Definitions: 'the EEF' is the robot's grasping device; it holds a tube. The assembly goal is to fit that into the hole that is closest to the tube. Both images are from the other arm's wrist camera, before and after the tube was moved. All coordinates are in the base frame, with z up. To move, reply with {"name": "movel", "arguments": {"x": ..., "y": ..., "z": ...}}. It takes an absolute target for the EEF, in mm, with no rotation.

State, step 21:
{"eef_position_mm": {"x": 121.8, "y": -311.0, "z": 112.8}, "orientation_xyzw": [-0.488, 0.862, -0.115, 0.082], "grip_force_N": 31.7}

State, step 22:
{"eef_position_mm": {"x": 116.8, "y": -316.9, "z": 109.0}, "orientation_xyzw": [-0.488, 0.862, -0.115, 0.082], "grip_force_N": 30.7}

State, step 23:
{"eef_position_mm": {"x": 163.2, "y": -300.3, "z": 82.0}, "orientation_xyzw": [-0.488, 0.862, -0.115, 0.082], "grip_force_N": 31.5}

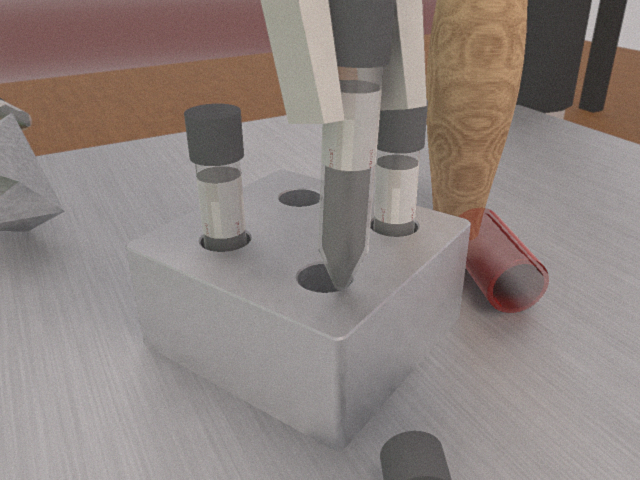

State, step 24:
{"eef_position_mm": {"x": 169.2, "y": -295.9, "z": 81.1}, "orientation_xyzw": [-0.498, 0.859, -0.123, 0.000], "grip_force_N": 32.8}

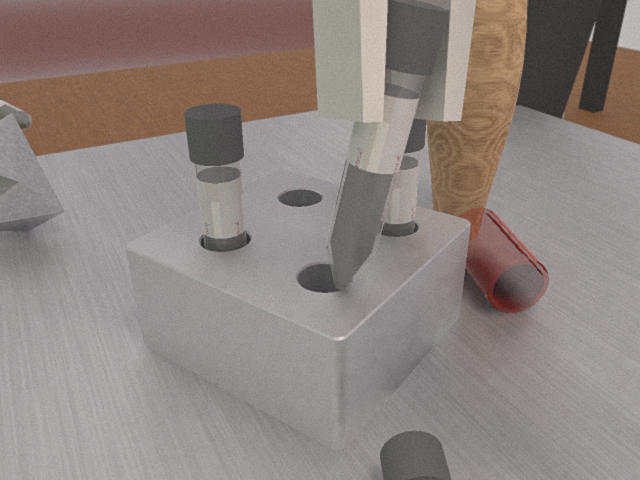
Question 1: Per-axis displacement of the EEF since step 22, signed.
{"x": 52.4, "y": 21.0, "z": -27.9}

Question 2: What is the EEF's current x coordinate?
169.2

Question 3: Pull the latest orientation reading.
[-0.498, 0.859, -0.123, 0.000]
